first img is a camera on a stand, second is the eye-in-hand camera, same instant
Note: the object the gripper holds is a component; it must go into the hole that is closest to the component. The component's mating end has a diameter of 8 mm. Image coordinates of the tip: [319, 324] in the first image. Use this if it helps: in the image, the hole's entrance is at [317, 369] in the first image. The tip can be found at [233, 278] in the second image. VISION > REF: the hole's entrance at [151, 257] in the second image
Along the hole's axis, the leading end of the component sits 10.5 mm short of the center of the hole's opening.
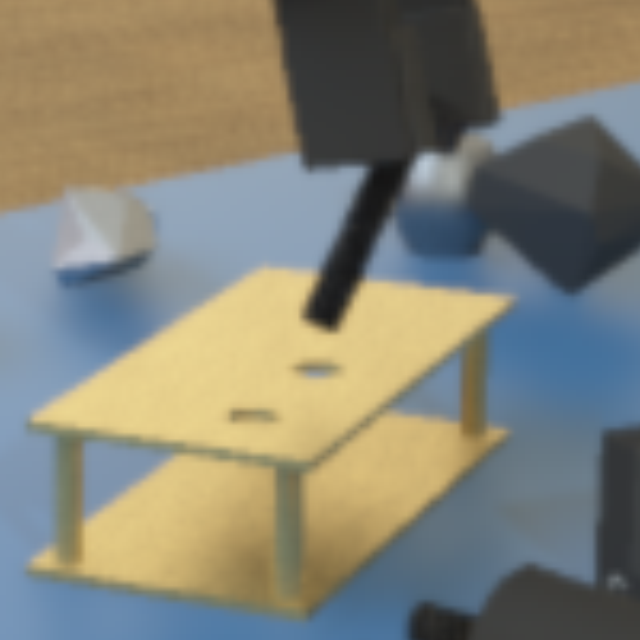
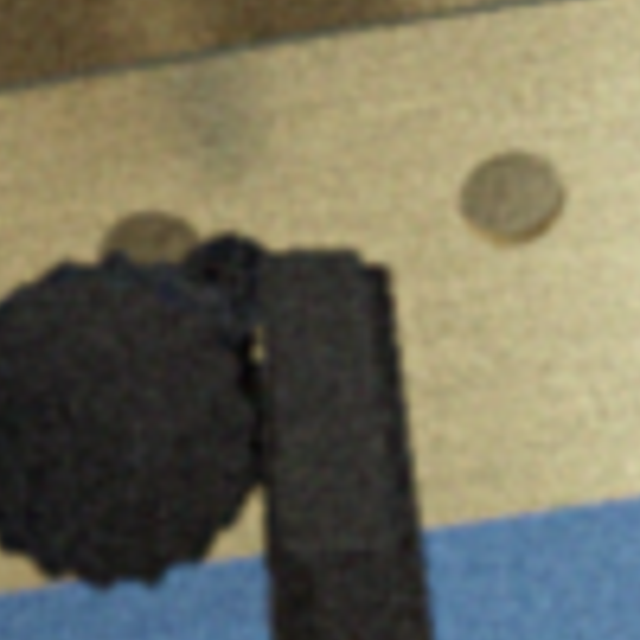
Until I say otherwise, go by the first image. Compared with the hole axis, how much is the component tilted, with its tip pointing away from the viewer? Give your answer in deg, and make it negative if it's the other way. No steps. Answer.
-1

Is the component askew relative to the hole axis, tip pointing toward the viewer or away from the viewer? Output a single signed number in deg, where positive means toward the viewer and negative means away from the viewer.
1

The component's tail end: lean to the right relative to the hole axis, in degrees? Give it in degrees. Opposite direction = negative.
22

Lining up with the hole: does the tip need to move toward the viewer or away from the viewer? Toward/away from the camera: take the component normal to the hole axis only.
away

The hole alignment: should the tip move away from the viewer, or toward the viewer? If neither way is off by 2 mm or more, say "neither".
away
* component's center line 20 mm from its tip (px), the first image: [365, 221]
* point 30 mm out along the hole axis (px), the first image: [322, 204]
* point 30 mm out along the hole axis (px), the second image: [147, 466]
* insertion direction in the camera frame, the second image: [-0.04, -0.58, 0.81]
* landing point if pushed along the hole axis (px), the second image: [230, 215]
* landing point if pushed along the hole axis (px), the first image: [317, 381]

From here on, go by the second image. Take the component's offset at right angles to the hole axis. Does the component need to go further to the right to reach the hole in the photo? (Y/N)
N

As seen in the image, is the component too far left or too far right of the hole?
Too far right
